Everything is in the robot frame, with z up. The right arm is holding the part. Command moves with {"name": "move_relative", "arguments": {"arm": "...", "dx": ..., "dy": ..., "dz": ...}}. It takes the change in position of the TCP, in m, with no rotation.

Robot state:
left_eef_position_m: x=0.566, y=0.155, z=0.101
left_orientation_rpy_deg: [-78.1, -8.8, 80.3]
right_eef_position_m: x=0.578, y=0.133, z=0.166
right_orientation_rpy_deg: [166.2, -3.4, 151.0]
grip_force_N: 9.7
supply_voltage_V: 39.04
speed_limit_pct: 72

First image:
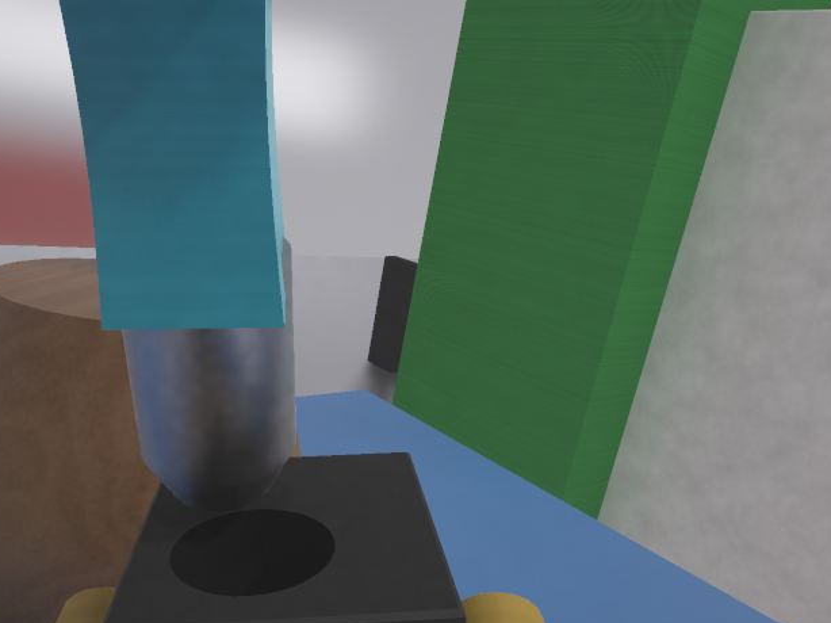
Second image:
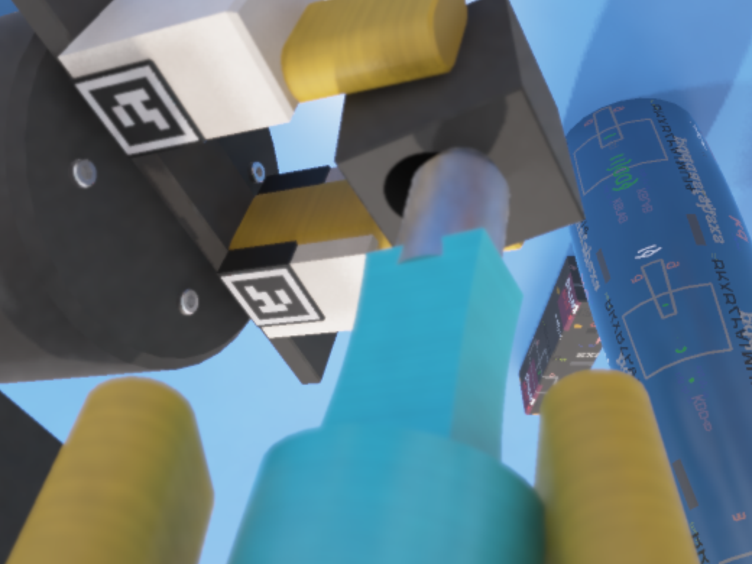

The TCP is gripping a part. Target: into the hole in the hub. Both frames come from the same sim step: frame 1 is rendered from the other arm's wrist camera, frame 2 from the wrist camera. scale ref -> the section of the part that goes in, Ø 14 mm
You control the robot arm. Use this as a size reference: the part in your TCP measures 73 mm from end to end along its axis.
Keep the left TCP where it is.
{"name": "move_relative", "arguments": {"arm": "left", "dx": 0.000, "dy": 0.000, "dz": 0.000}}

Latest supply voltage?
39.04 V
